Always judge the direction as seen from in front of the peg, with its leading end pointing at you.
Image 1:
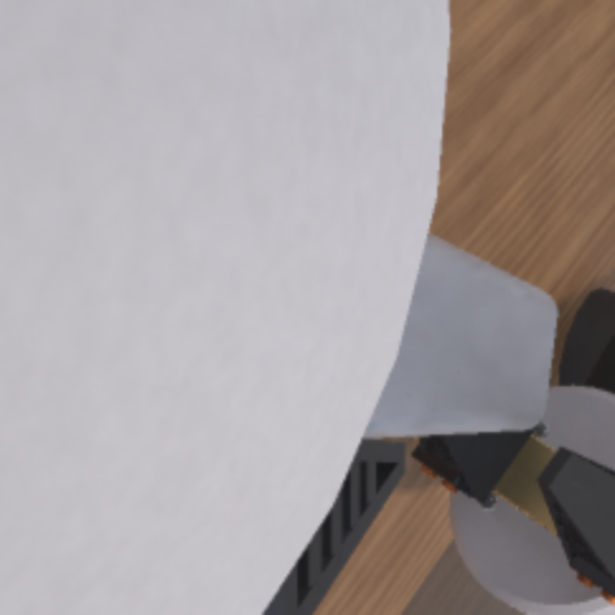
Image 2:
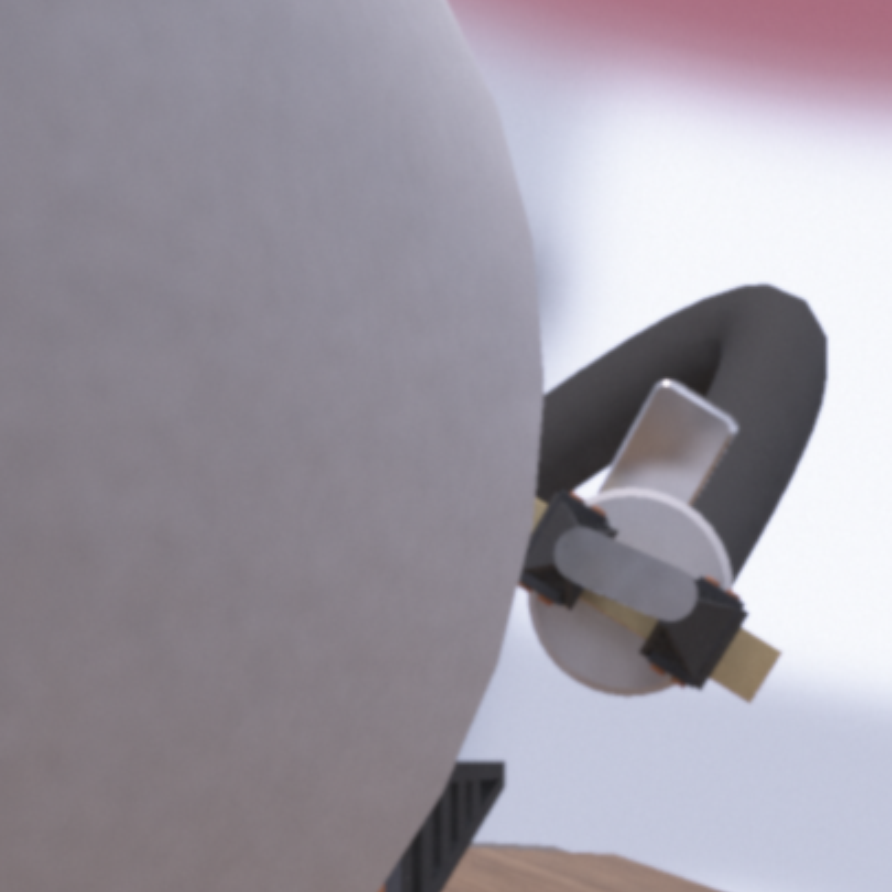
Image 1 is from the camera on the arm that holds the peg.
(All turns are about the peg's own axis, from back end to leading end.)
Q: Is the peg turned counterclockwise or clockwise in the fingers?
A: counterclockwise
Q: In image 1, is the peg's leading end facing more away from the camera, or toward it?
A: away
